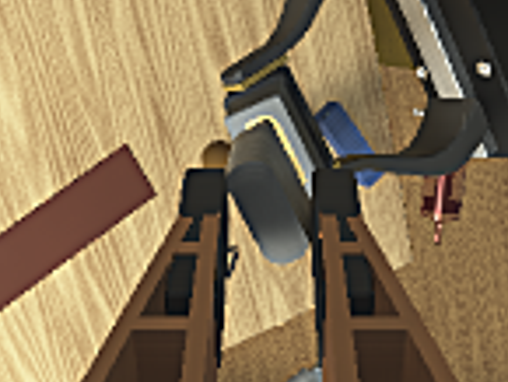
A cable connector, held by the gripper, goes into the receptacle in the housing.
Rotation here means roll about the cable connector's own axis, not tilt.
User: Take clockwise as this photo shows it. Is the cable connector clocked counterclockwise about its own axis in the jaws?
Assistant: yes
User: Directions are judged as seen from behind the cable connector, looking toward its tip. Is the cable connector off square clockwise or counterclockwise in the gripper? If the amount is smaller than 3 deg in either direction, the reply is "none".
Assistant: counterclockwise
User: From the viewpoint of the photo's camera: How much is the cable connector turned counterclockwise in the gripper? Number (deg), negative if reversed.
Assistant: 26
